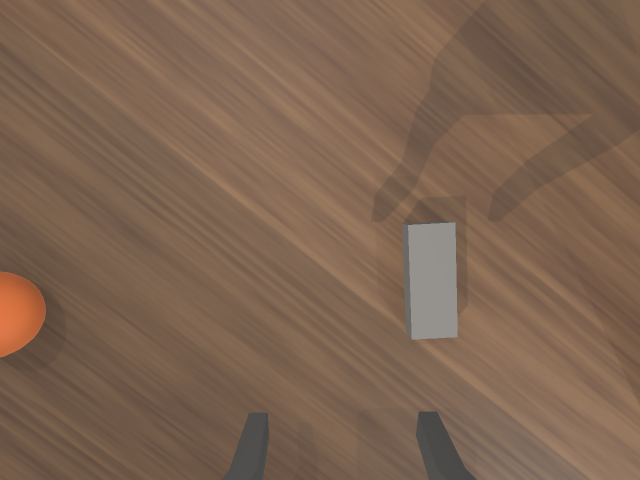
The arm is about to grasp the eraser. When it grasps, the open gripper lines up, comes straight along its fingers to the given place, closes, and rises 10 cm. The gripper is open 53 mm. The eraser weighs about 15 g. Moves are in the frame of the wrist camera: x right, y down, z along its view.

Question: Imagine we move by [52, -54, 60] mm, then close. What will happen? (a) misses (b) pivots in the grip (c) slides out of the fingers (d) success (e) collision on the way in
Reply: d

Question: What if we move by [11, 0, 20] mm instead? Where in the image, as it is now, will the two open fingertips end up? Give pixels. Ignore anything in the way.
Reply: [301, 400] and [430, 399]
